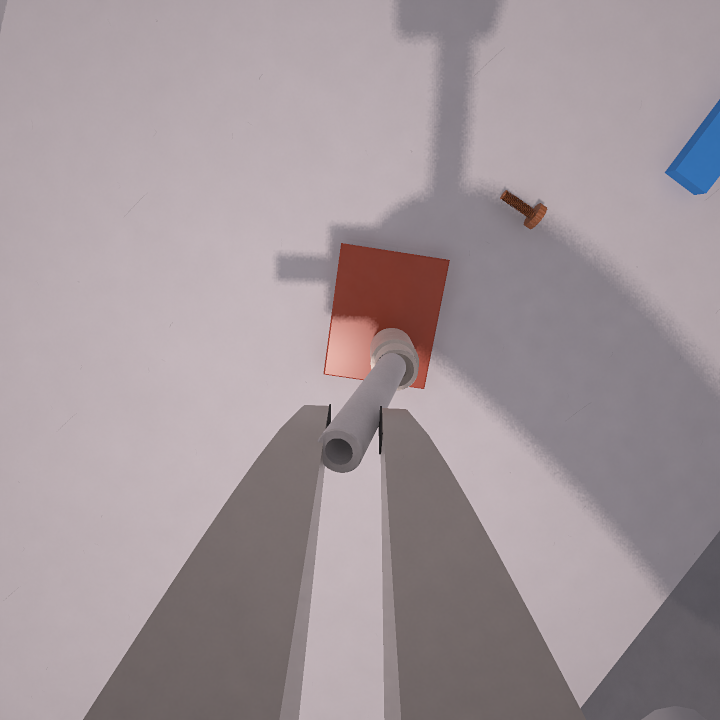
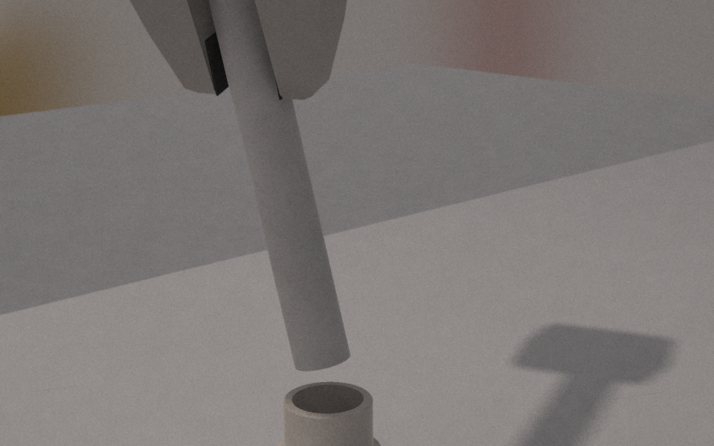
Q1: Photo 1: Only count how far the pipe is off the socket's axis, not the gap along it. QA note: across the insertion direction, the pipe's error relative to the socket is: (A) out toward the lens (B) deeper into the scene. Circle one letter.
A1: A
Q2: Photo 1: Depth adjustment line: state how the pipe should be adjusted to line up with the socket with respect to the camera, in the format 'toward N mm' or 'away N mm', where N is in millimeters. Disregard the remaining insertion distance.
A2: away 4.7 mm
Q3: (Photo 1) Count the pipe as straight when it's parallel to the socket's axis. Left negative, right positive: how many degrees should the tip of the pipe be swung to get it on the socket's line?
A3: -12°
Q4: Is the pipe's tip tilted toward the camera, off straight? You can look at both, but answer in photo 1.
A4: No.
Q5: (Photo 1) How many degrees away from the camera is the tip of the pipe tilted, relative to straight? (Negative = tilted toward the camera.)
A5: 3°
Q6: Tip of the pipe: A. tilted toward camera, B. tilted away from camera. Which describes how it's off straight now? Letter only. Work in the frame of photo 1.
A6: B
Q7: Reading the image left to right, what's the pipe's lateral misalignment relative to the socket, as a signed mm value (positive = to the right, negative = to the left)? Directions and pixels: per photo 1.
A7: -2.0 mm
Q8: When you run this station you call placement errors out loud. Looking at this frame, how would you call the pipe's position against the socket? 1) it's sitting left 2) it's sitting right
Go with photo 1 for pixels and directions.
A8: 1
